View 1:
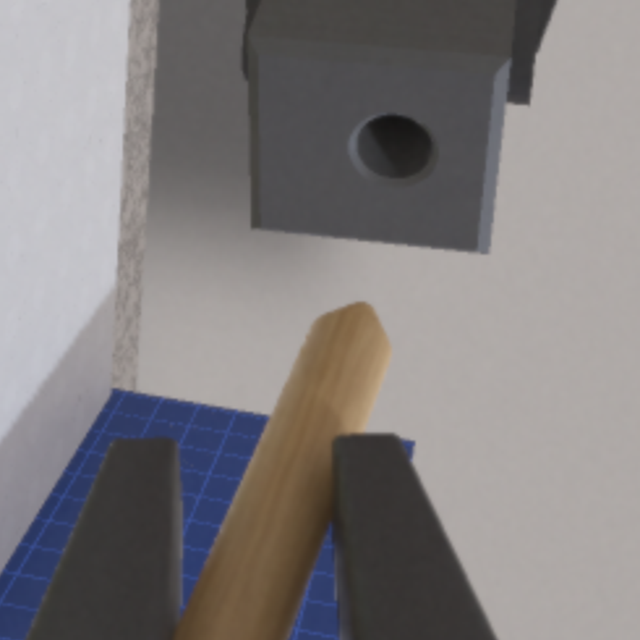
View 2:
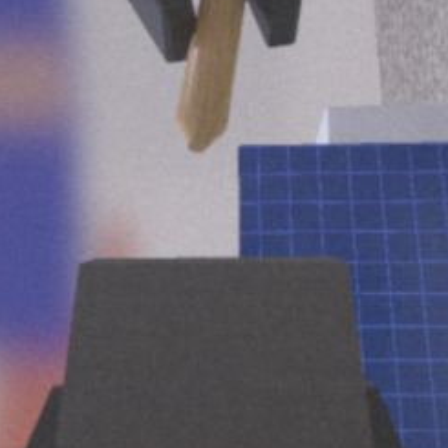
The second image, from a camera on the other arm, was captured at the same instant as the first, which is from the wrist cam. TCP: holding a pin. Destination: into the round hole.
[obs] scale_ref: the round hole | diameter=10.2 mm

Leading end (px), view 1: (362, 312)
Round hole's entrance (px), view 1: (393, 150)
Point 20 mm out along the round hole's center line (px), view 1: (374, 243)
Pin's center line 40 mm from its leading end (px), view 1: (253, 581)
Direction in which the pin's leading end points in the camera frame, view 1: [0.32, -0.57, 0.76]
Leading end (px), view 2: (196, 147)
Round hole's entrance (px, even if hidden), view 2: (193, 298)
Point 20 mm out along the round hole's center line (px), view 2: (195, 186)
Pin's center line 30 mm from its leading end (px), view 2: (217, 32)
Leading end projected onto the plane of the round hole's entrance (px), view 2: (194, 304)
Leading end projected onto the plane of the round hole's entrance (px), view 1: (392, 165)
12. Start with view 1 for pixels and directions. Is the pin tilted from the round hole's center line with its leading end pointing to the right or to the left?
Right
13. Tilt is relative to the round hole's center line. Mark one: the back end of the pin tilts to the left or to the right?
left
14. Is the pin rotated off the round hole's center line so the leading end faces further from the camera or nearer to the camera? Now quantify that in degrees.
Nearer, 1°
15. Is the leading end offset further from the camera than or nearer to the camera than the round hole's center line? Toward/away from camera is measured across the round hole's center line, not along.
Further
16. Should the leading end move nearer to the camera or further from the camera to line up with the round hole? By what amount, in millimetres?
Nearer, 2 mm
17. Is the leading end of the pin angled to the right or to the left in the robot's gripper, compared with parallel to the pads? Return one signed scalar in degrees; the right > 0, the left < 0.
+19
